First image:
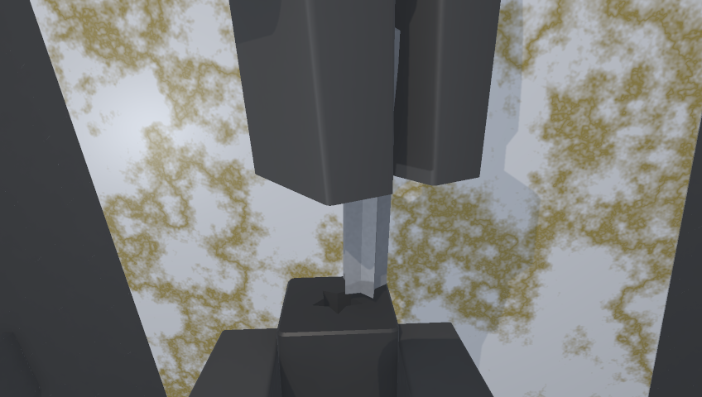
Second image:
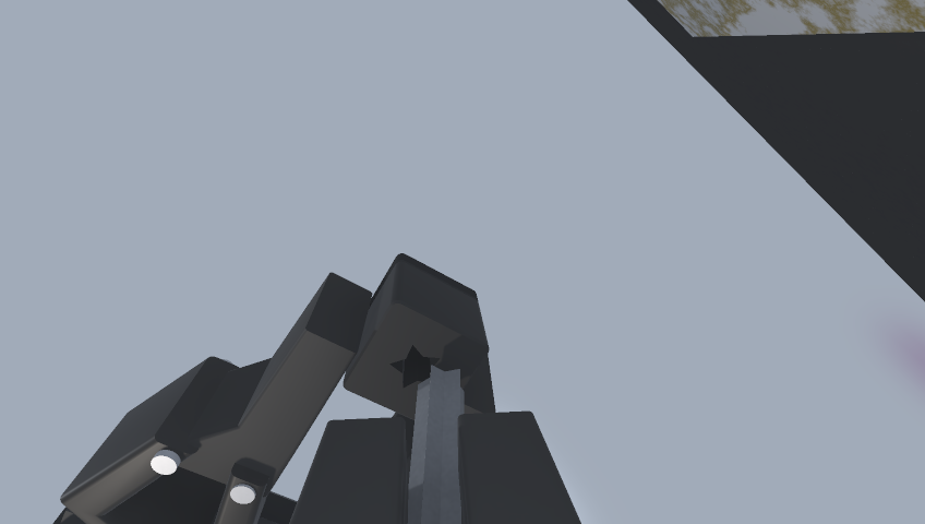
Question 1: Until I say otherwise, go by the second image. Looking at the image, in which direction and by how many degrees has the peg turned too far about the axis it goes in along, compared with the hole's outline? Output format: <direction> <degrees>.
counterclockwise 21

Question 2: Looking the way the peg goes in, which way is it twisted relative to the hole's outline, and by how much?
Counterclockwise, 21°

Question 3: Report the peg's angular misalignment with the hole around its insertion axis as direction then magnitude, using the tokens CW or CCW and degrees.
CCW 21

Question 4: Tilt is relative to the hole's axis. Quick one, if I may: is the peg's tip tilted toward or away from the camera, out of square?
Toward

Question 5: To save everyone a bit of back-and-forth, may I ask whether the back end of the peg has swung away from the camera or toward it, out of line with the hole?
Away

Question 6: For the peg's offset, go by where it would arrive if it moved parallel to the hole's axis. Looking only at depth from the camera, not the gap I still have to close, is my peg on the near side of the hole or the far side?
It's on the far side.

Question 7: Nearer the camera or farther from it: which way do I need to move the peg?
Nearer the camera.

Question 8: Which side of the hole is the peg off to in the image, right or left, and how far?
Right, 4 mm

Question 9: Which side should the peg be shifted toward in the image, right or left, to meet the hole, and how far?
Left, 4 mm

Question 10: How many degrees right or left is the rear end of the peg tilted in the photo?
4° left.
